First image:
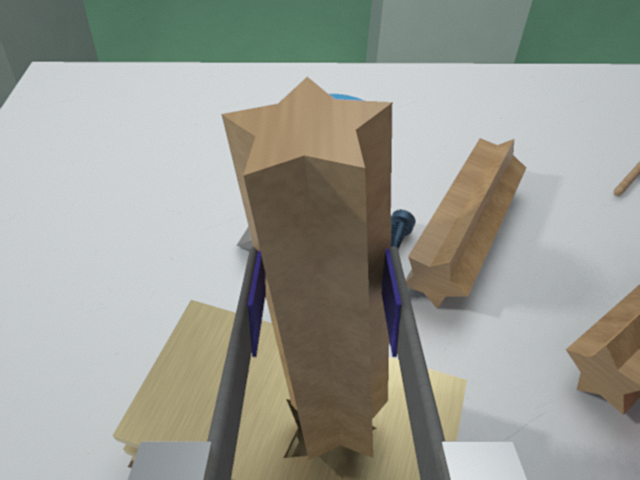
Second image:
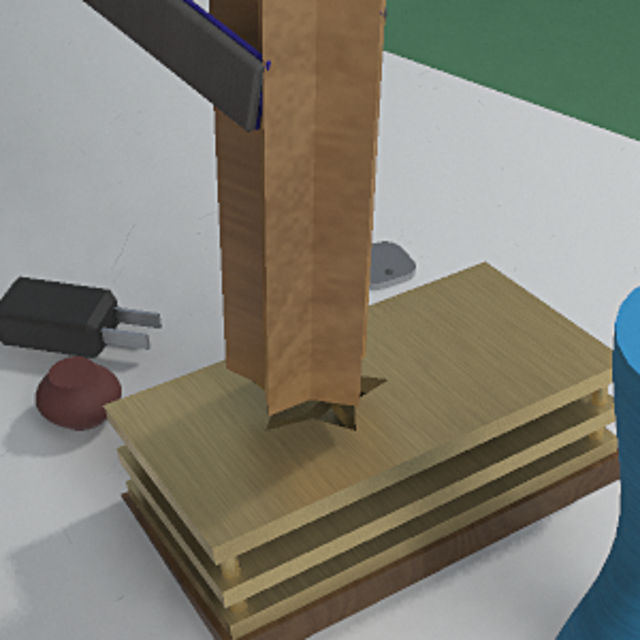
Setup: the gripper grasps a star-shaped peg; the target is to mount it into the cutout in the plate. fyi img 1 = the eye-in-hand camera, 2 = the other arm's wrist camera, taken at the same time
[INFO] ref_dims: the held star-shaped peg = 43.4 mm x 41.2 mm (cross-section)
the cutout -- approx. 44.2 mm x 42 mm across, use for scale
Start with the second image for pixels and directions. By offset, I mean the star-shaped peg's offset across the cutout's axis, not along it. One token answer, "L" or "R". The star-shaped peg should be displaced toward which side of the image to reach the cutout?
R
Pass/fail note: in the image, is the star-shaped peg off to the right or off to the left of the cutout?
Off to the left
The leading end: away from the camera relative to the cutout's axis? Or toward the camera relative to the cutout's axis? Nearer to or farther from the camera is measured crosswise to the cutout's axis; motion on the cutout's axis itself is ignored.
Toward
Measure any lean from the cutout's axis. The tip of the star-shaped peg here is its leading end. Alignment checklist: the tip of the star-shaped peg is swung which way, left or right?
left
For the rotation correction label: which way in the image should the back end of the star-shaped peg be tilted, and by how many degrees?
Left, 6°
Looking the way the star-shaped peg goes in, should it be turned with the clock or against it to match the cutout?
With it
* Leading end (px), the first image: [340, 417]
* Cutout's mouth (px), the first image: [325, 427]
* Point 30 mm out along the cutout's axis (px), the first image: [326, 399]
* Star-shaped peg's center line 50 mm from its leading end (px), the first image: [332, 354]
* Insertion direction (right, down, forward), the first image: [0.00, 0.64, 0.76]
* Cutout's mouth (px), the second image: [317, 393]
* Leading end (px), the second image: [301, 375]
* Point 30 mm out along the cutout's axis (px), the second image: [307, 310]
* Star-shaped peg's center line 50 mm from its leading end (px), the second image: [303, 222]
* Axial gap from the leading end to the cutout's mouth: 0.011 m
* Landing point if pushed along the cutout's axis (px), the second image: [305, 403]
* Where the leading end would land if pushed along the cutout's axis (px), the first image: [339, 426]
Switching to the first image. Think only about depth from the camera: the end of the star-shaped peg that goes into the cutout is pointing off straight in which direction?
Toward the camera
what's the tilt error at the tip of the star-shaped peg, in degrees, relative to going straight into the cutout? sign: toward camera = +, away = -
+4°
